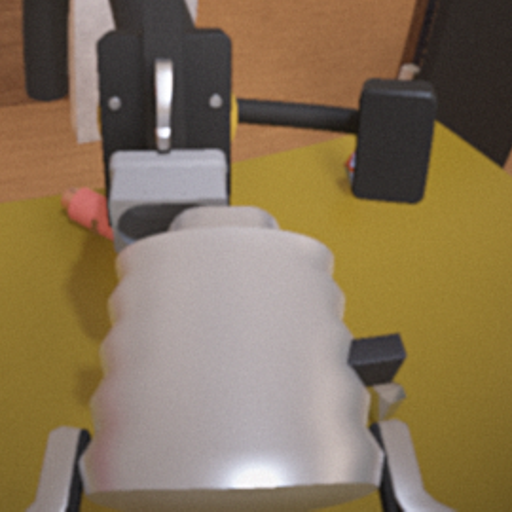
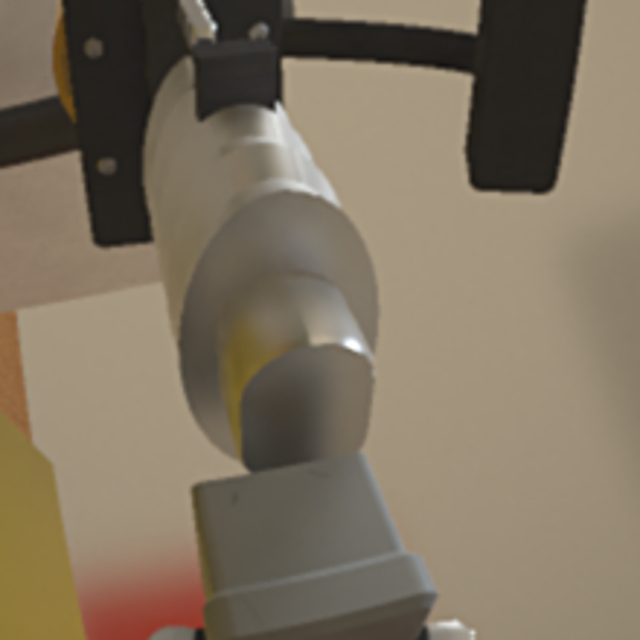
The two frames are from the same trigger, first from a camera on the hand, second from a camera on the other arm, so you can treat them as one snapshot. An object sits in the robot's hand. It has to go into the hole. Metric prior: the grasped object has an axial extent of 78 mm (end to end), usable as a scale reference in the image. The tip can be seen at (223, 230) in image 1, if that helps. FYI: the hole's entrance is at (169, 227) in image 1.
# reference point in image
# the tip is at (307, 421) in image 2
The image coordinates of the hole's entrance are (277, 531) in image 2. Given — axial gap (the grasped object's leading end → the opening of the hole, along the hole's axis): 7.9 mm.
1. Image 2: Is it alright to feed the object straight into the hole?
Not yet. Tilt the object's back end 4 degrees toward the viewer, pivoting on its tip. Shift the object 9 mm to the left and 14 mm away from the viewer. Then slide it straight in.
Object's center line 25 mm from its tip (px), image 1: (227, 298)
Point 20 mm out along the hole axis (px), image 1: (169, 277)
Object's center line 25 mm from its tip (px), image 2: (265, 310)
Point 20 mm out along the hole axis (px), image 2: (247, 428)
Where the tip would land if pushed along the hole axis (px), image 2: (323, 465)
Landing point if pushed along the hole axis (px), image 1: (221, 212)
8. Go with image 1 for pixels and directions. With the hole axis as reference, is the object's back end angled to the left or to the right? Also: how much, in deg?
4 degrees left
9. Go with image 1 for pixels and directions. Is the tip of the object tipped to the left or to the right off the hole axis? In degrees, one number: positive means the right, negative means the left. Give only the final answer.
4
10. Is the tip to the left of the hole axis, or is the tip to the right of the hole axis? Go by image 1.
Right
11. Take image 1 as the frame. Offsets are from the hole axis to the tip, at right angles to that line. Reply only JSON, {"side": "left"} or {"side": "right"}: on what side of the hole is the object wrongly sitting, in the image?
{"side": "right"}
